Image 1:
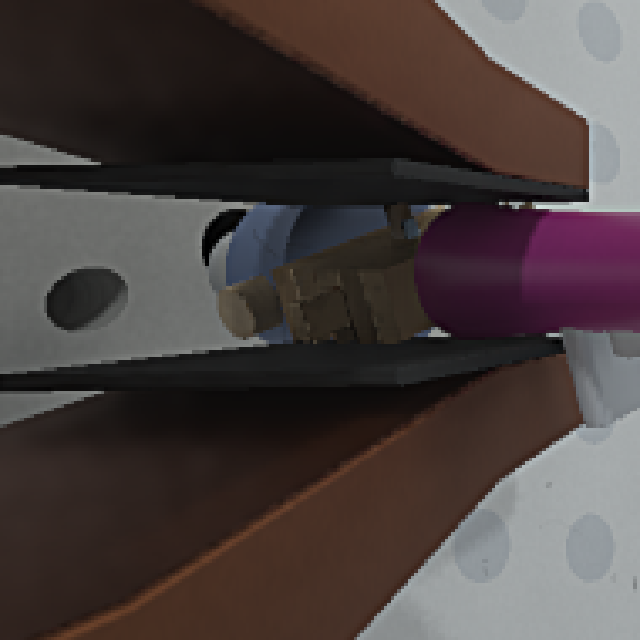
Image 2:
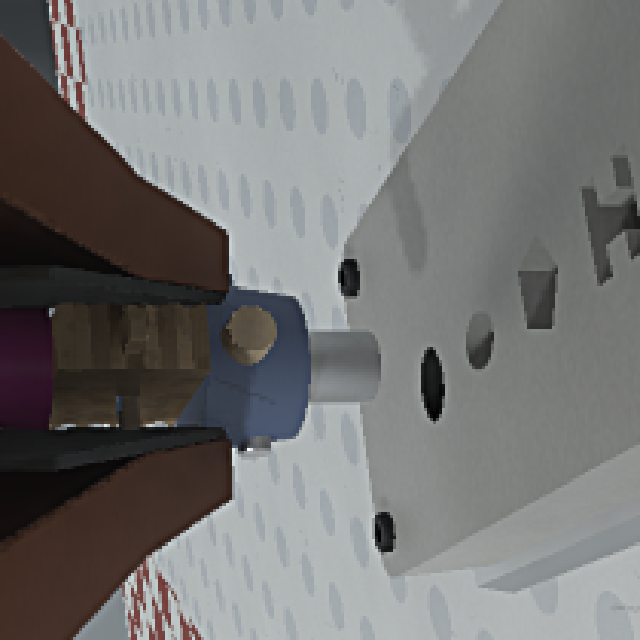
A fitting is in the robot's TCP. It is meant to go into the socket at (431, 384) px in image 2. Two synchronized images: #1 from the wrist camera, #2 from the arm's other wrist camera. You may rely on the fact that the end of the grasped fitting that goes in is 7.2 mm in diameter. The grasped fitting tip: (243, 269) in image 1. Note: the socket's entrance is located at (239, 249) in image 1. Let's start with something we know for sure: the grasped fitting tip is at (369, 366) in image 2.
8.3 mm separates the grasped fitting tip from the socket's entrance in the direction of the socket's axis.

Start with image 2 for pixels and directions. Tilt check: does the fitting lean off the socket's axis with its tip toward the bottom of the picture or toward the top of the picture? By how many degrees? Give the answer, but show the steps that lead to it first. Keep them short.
Tip at (369, 366)
30 mm back along its center line: (46, 367)
If it were straight, that would be at (45, 386)
The difference has a component of 18.2 px toward the top of the picture
At about 11.17 px/mm, that's 18.2 / 11.17 = 1.6 mm
Its rear end leans asin(1.6 / 30) = 3° that way, so its tip points toward the bottom of the picture
Final answer: 3 degrees down
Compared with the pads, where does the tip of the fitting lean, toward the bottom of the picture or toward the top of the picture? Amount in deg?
1 degree down
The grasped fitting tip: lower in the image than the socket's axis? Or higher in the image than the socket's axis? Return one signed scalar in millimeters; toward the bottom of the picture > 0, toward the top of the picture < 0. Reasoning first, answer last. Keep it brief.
Tip at (369, 366), socket at (431, 384)
Gap along the axis ≈ 8.3 mm
Pushed straight in, it lands at (448, 362)
Its miss has a component of 21.2 px toward the top of the picture
Scale that way ≈ 9.61 px/mm
Offset = 21.2 / 9.61 = 2.2 mm
Final answer: -2.2
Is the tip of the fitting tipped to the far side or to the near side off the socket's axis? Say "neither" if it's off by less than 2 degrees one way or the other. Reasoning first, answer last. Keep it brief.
If it were straight, the fitting would be seen about 74° from end-on
It's seen about 71° from end-on
Its rear end leans 74 - 71 = 3° to the near side, so its tip points to the far side
Final answer: Far side
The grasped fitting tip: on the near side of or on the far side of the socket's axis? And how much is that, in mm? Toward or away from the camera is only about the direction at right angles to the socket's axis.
5.7 mm to the near side
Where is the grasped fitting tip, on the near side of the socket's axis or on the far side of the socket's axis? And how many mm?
5.7 mm to the near side
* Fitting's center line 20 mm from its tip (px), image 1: (389, 270)
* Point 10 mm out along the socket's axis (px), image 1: (309, 243)
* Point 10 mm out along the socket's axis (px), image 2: (339, 390)
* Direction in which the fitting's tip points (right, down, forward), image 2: [0.88, 0.00, 0.48]
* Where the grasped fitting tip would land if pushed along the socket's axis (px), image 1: (185, 274)
